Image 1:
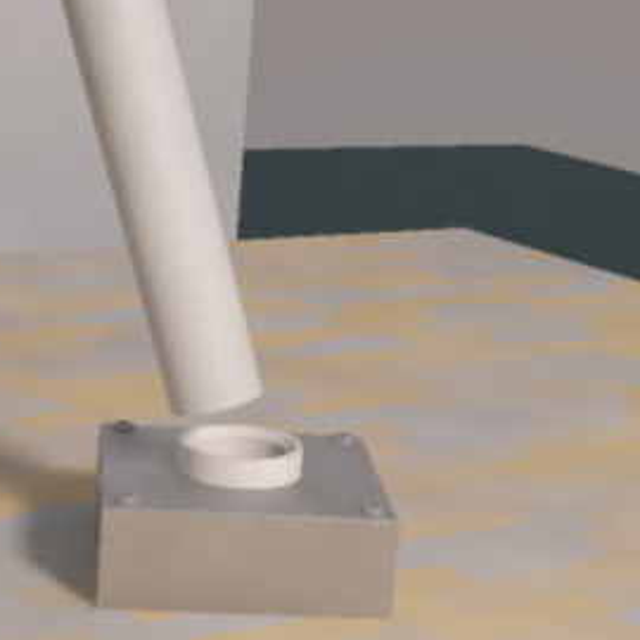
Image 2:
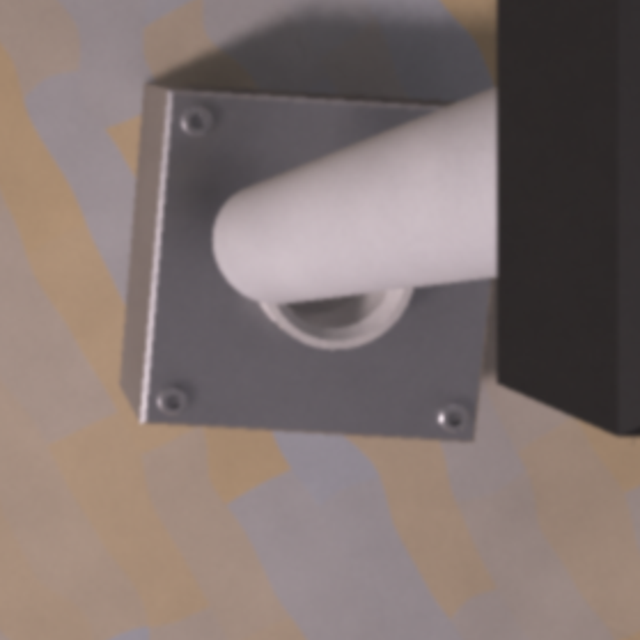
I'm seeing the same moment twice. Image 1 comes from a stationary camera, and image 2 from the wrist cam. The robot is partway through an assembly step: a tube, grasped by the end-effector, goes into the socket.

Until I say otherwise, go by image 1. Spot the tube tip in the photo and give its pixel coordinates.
(216, 401)
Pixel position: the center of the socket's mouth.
(241, 441)
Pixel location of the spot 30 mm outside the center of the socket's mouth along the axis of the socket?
(250, 316)
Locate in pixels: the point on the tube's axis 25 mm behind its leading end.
(188, 292)
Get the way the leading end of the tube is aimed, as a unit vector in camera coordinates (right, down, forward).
[0.21, 0.93, 0.29]
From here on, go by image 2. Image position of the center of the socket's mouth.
(338, 274)
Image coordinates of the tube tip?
(271, 243)
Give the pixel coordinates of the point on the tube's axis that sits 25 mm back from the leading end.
(337, 226)
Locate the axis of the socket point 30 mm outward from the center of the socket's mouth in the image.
(408, 317)
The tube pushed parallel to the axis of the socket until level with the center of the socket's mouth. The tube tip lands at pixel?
(247, 227)
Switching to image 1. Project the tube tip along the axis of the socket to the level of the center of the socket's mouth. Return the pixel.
(212, 462)
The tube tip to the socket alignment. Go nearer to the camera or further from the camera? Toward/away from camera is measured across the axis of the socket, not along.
Further
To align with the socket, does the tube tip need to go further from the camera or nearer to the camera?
Further
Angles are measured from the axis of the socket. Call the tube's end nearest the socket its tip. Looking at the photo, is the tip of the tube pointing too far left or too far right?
It's pointing too far right.
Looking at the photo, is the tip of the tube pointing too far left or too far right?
It's pointing too far right.
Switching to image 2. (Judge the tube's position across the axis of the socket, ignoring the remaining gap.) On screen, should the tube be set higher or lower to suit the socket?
lower
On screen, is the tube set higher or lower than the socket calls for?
higher
